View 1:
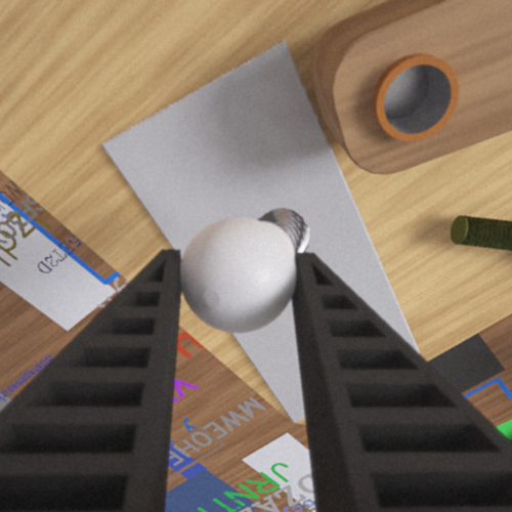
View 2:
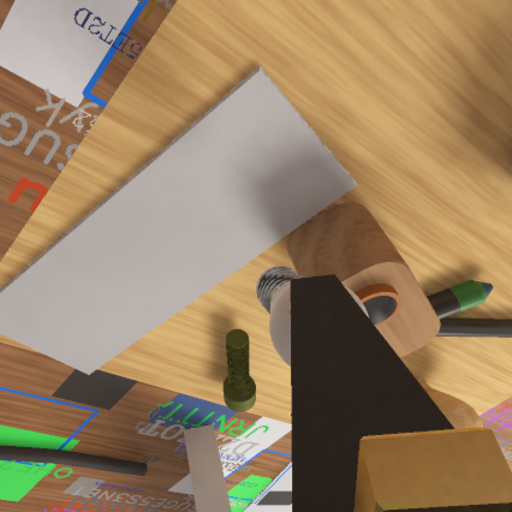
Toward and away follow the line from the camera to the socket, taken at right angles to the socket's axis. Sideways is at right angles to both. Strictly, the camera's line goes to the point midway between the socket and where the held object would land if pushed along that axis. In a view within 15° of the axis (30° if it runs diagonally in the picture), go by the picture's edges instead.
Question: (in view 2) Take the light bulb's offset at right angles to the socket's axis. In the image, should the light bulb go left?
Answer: No
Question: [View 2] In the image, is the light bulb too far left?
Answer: Yes
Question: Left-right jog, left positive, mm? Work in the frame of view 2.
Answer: -23.8 mm
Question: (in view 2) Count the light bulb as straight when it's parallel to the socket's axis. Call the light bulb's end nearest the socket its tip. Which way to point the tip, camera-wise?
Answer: Toward the camera.
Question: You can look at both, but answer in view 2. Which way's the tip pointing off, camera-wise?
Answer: Away from the camera.
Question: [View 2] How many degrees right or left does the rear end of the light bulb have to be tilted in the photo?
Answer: 13° left.
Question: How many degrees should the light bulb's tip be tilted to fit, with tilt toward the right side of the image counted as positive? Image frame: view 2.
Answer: 13°
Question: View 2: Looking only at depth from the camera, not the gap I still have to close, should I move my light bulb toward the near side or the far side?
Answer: Toward the far side.
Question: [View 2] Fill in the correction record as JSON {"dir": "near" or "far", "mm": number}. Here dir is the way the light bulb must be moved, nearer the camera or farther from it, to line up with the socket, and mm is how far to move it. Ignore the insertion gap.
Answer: {"dir": "far", "mm": 35.8}
